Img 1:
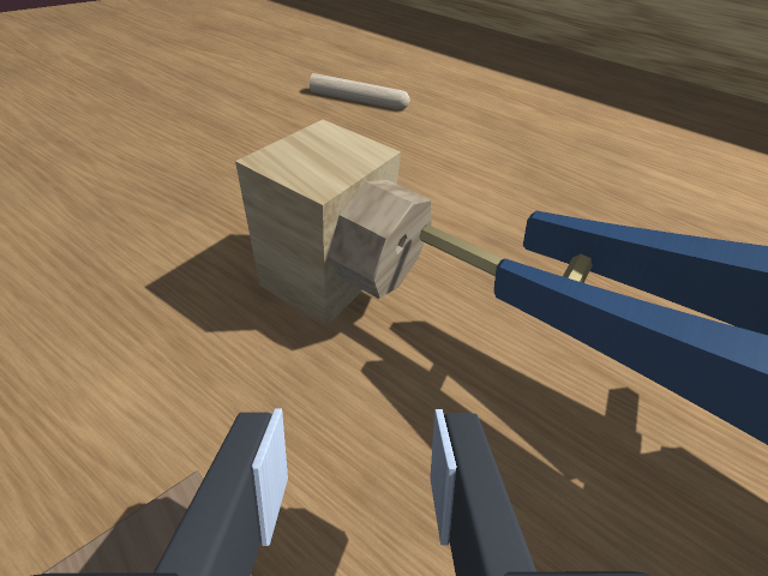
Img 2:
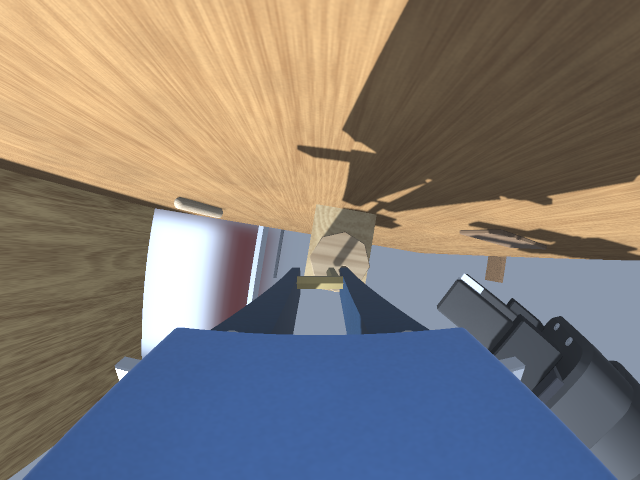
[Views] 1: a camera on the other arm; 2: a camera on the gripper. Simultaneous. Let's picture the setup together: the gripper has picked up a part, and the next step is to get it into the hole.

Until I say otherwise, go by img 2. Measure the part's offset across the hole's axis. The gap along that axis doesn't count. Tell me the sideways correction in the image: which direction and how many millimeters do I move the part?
Right, 8.7 mm
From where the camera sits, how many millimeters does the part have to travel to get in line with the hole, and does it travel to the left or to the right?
8.7 mm, to the right
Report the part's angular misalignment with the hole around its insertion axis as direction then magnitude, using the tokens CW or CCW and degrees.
CCW 10
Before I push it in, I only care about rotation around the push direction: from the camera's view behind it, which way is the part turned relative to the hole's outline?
Counterclockwise
